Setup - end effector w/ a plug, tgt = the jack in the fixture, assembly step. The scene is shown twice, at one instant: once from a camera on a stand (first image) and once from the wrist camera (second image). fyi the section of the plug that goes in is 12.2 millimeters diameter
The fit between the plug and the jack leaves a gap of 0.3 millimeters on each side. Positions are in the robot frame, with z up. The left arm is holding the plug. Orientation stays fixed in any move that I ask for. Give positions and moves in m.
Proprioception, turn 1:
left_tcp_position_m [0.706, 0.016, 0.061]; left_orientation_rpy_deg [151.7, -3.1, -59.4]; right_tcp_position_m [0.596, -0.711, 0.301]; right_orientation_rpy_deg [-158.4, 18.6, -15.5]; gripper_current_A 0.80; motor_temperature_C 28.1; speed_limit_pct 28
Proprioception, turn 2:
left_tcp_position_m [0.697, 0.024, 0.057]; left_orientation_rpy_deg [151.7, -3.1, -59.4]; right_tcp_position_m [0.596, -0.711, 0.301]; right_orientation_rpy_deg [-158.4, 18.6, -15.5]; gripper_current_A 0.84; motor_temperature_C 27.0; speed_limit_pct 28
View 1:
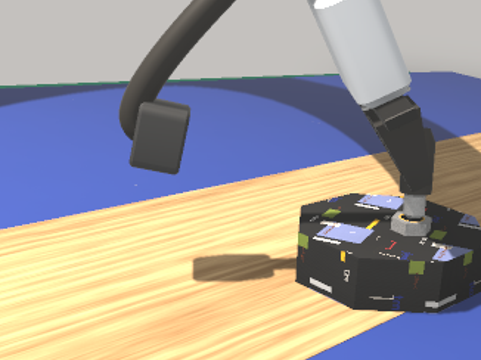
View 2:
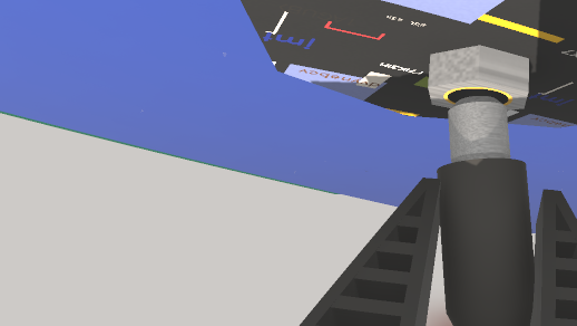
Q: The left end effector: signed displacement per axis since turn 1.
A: [-0.009, 0.008, -0.004]
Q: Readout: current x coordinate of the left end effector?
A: 0.697
